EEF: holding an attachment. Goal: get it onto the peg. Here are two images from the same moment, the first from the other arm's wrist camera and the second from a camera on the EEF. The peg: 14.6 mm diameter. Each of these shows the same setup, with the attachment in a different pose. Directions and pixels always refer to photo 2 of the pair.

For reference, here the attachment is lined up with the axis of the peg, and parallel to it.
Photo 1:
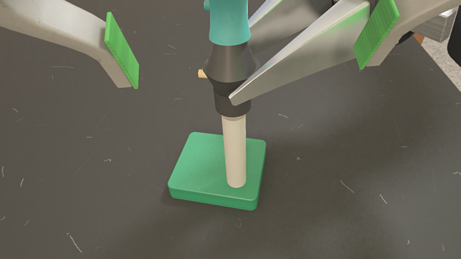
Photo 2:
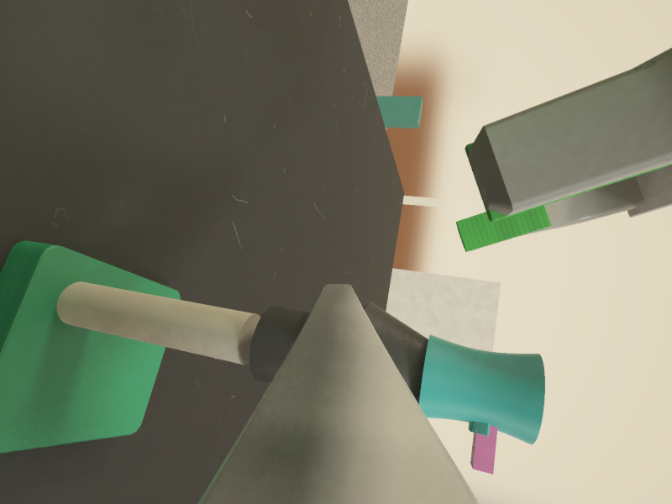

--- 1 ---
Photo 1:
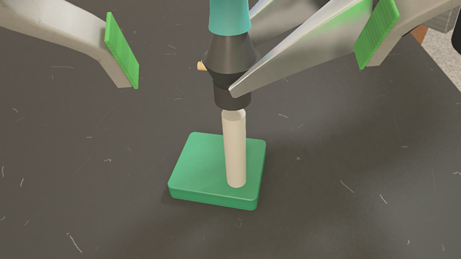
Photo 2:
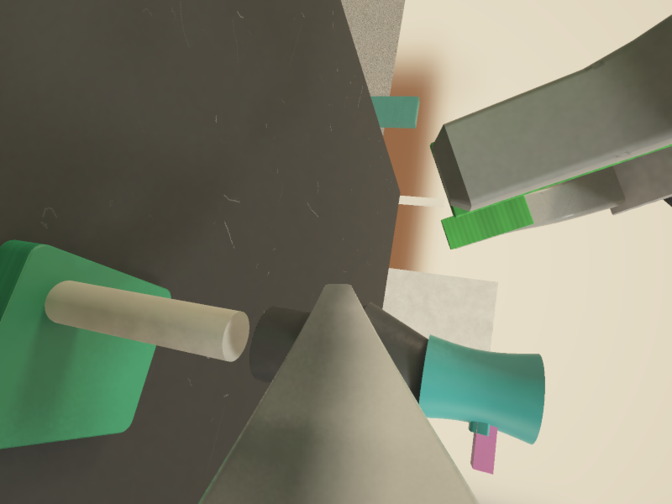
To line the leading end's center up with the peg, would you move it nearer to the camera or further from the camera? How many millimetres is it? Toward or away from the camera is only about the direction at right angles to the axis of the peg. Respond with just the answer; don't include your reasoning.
0.0 mm
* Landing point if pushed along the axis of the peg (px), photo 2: [236, 336]

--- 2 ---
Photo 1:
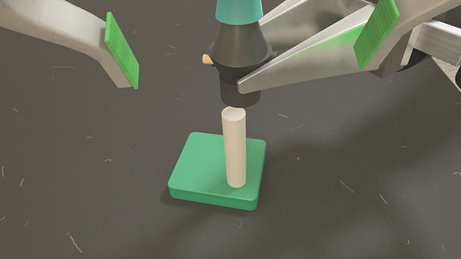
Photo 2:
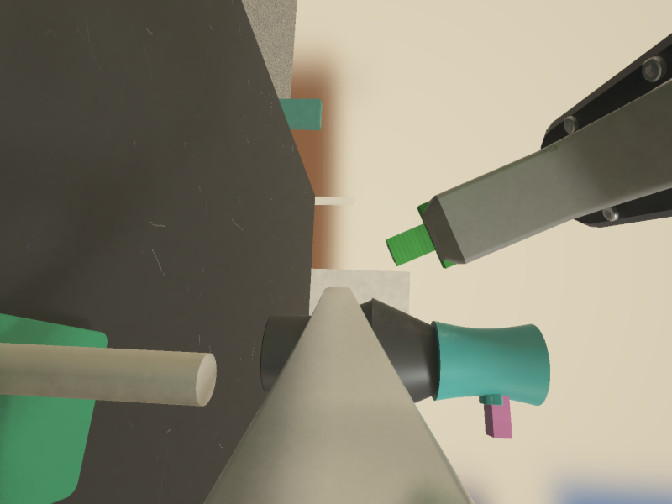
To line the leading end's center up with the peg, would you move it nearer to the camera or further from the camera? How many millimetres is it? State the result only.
6.1 mm further
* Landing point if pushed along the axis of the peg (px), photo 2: [202, 349]

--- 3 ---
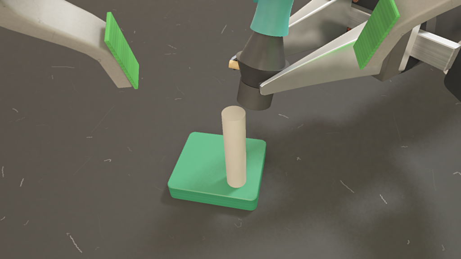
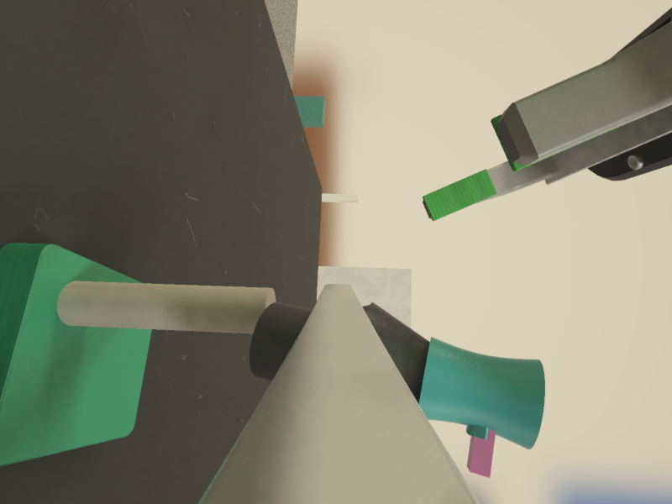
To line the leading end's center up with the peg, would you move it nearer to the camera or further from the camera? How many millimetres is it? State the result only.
11.9 mm further
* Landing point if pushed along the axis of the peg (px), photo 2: [258, 338]

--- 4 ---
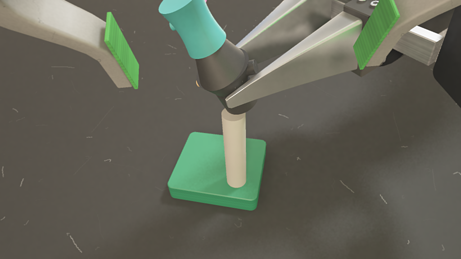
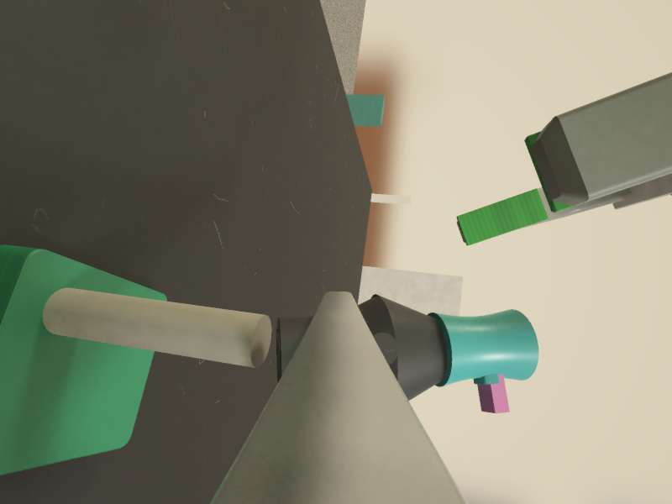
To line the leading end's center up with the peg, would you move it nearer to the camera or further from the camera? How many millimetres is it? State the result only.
4.6 mm further
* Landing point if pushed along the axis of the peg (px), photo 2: [252, 354]
